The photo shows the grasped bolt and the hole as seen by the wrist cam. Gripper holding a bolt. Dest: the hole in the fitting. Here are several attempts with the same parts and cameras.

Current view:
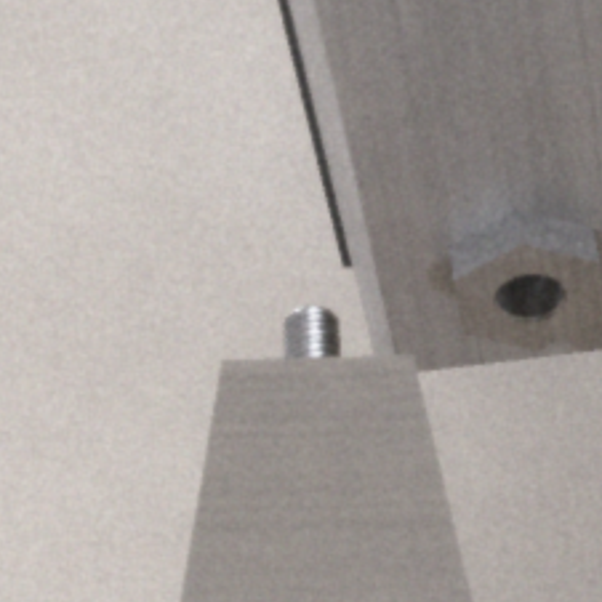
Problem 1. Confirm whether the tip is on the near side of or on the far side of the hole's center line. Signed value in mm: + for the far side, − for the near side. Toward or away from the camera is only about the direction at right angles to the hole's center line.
-7.1

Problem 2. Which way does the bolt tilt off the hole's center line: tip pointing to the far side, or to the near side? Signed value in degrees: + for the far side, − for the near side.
3
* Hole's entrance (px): [530, 299]
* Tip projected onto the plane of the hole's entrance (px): [309, 251]

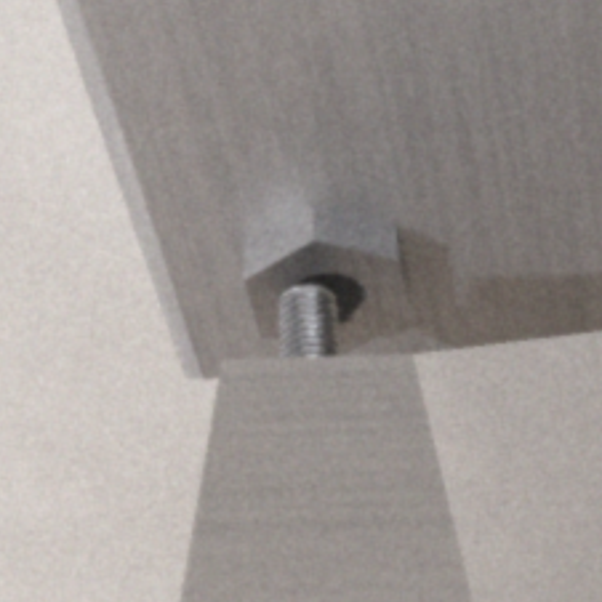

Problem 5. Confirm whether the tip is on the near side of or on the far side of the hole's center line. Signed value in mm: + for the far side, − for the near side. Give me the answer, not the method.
-0.4

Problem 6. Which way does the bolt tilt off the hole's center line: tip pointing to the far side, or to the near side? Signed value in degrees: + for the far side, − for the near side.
-7
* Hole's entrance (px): [328, 299]
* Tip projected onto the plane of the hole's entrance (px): [307, 295]

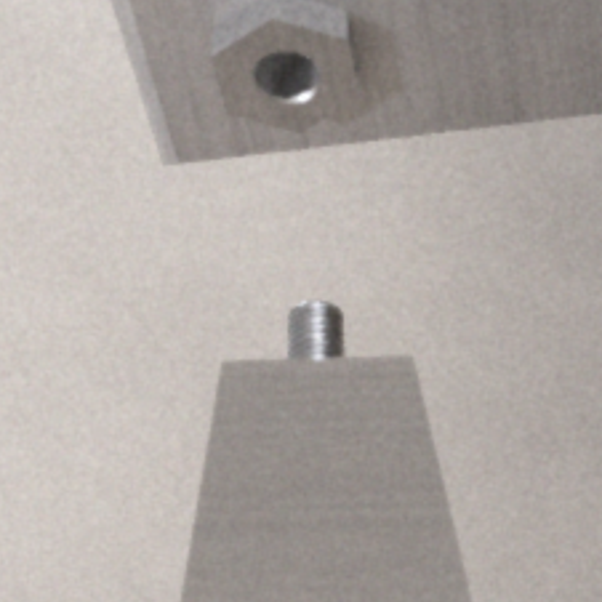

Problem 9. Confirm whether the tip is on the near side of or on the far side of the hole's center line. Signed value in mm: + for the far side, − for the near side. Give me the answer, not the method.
2.3

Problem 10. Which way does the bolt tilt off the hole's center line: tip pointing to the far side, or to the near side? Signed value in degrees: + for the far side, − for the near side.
0
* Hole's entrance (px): [286, 77]
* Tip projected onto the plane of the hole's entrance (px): [315, 99]

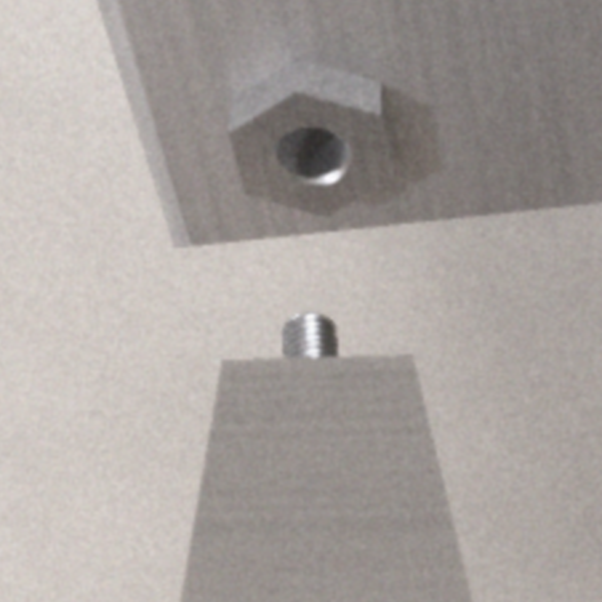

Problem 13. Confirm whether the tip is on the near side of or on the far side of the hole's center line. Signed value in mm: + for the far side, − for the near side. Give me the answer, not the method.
9.7

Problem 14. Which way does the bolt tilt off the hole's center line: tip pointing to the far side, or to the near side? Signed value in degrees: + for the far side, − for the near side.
4
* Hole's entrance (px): [312, 156]
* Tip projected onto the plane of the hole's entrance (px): [310, 253]

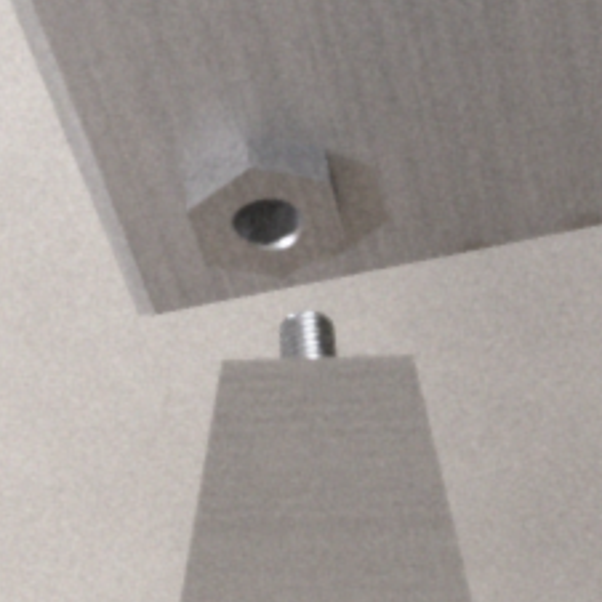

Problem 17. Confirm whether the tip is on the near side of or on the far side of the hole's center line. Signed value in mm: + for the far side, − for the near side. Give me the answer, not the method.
0.6

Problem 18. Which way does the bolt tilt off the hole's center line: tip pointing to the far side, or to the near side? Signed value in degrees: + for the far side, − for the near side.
5
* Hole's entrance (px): [267, 224]
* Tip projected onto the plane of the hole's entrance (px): [294, 226]

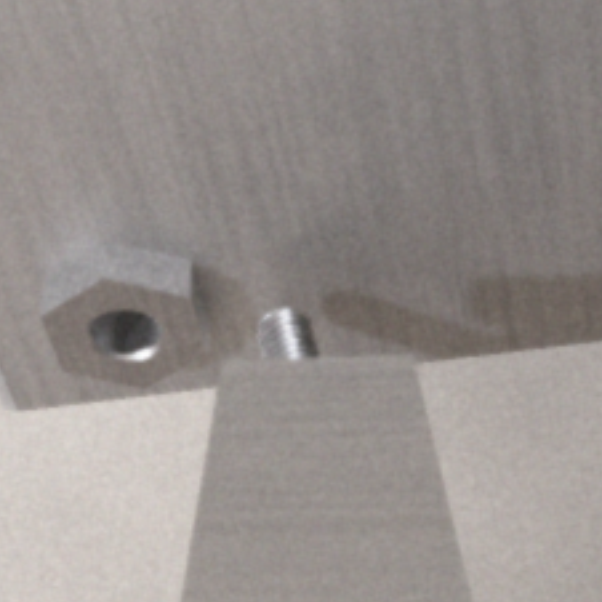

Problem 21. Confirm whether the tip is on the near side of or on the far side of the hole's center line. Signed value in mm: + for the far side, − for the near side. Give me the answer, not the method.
-1.9

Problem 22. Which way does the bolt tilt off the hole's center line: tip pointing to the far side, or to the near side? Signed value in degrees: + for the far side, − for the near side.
4
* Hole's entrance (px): [125, 335]
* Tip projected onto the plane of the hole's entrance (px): [283, 321]

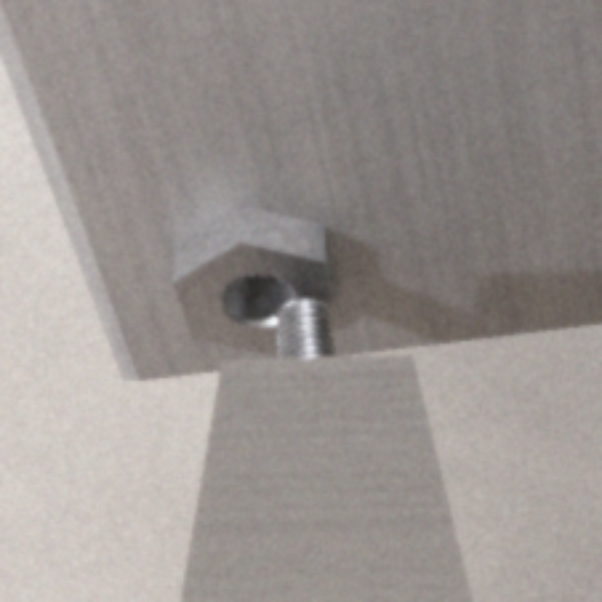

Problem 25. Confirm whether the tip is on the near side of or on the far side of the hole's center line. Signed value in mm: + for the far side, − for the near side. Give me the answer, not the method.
0.4

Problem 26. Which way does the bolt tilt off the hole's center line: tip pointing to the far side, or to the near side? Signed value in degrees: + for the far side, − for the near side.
-1
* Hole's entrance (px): [257, 301]
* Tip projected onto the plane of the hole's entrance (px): [303, 304]

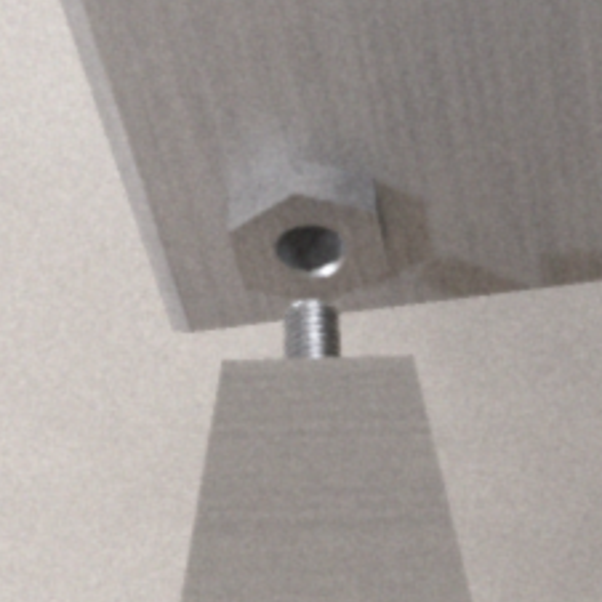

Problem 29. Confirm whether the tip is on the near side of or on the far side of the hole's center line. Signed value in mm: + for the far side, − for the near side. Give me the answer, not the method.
0.0

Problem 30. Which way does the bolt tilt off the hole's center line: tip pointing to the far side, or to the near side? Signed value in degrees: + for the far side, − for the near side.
0
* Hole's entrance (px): [309, 251]
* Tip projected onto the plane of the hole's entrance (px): [309, 251]
